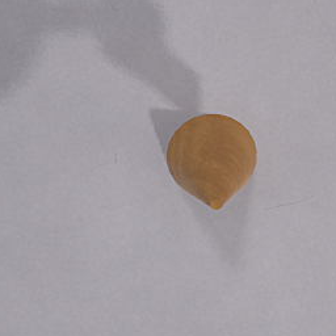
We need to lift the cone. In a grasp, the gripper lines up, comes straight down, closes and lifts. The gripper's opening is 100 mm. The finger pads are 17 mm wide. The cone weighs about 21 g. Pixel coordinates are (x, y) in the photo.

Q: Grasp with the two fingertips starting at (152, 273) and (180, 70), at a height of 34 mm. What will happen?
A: The fingers miss it, and close on air.
